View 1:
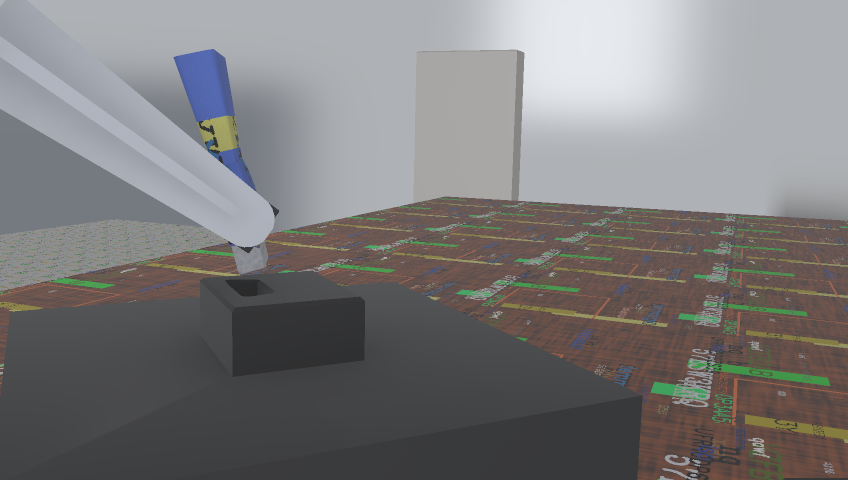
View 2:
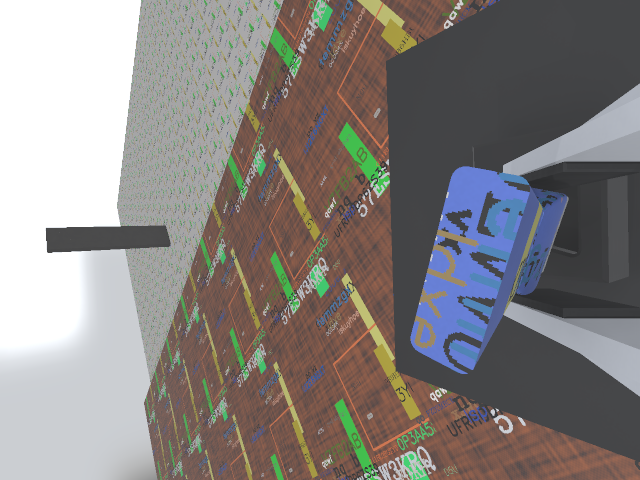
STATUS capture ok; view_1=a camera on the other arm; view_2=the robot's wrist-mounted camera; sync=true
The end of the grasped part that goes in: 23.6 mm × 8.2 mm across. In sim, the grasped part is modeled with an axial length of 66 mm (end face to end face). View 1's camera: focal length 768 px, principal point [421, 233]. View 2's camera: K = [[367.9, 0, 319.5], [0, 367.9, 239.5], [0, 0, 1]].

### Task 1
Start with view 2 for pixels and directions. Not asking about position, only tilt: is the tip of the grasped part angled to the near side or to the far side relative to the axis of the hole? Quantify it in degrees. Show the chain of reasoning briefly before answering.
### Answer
Tip at [540, 232]
50 mm back along its center line: [491, 258]
If it were straight, that would be at [439, 239]
The difference has a component of 48.5 px to the near side
At about 4.38 px/mm, that's 48.5 / 4.38 = 11.1 mm
Its tail end leans asin(11.1 / 50) = 13° that way, so its tip points to the far side
=> 13 degrees to the far side
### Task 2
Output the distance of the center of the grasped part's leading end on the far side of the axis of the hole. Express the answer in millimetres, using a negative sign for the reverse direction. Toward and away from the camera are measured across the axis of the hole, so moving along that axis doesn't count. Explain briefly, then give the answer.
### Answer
View 2: tip at [540, 232], hole at [559, 213]
View 1: tip at [254, 265], hole at [250, 286]
Let g be the gap along the axis, d the offset away from view 2's camera, and s the offset downward in view 2
s ≈ 5.4 mm
In view 2 it looks 4.4 mm out along the axis: 0.35 g + 0.94 d - 0.06 s = 4.4
In view 1 it looks 6.9 mm out along the axis: 0.98 g + 0.05 d + 0.2 s = 6.9
Solving: g = 5.8 mm, d = 2.9 mm
=> +2.9
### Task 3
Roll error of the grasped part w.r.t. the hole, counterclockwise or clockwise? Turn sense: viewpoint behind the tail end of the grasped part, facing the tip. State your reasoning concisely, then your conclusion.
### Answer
Across its tip, its midline runs from [526, 228] to [555, 235]
Matched to the hole, that would run from [526, 232] to [556, 231]
So it's rolled about 19° clockwise
=> Clockwise
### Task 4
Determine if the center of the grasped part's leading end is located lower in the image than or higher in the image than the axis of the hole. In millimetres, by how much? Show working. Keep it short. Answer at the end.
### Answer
Tip at [540, 232], hole at [559, 213]
Gap along the axis ≈ 5.8 mm
Pushed straight in, it lands at [549, 231]
Its miss has a component of 17.8 px toward the bottom of the picture
Scale that way ≈ 3.28 px/mm
Offset = 17.8 / 3.28 = 5.4 mm
=> 5.4 mm lower
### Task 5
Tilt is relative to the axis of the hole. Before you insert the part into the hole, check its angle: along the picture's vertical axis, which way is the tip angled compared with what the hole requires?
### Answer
Up
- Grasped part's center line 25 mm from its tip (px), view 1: [235, 189]
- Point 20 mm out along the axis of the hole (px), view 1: [249, 223]
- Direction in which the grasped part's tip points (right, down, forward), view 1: [0.21, 0.96, 0.17]
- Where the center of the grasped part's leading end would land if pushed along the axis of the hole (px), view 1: [254, 282]
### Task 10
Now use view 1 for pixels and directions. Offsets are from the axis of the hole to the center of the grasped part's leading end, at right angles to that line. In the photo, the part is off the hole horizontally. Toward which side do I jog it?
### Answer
The left side
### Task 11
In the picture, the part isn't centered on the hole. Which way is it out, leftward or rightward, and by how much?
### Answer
Rightward, 1.5 mm
